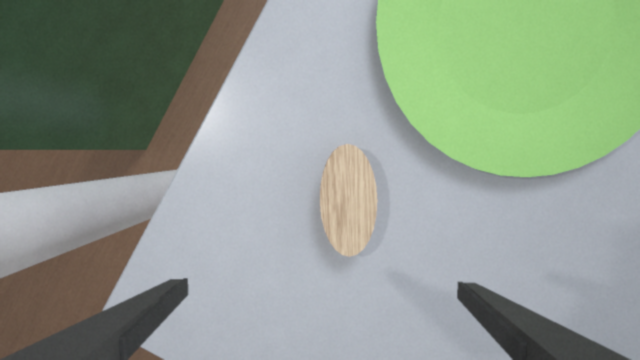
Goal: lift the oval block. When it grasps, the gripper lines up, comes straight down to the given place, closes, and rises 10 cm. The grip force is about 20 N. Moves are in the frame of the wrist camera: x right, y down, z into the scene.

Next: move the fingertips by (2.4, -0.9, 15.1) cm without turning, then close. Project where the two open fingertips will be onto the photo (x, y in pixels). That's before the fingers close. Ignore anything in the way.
(288, 217) and (407, 218)

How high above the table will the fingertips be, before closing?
1.7 cm

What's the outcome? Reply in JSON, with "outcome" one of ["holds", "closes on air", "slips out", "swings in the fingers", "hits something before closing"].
{"outcome": "holds"}

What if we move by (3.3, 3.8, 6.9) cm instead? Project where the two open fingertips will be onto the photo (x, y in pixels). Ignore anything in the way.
(289, 308) and (459, 311)

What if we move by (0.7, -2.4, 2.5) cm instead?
(225, 219) and (448, 221)

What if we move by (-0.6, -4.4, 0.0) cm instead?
(172, 175) and (440, 177)

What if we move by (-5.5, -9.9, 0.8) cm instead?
(67, 45) and (316, 46)
